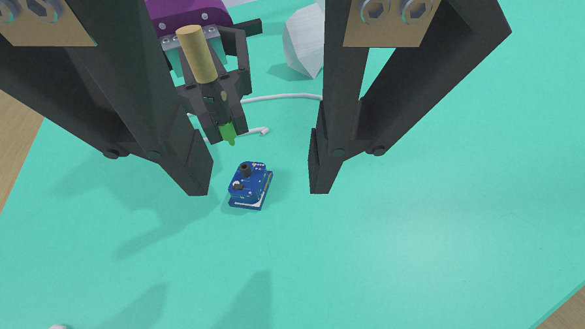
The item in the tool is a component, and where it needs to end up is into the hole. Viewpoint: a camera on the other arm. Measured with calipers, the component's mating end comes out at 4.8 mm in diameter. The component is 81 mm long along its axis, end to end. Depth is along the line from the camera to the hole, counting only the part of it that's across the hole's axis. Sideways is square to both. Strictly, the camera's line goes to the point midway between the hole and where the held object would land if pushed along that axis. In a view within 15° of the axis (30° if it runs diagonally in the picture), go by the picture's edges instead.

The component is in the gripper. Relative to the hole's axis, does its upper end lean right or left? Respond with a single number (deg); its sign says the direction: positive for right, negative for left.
1

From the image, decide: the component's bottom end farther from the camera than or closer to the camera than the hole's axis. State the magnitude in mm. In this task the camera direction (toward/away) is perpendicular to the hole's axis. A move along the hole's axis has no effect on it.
Closer, 1 mm
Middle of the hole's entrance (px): [244, 166]
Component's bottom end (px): [232, 144]
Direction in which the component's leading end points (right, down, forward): [0.09, 0.67, 0.74]
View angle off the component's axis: 50 deg
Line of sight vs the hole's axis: 46 deg
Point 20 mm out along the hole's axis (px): [237, 149]
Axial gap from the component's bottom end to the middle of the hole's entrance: 27 mm
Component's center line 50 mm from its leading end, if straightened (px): [208, 84]
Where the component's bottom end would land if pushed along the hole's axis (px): [242, 168]
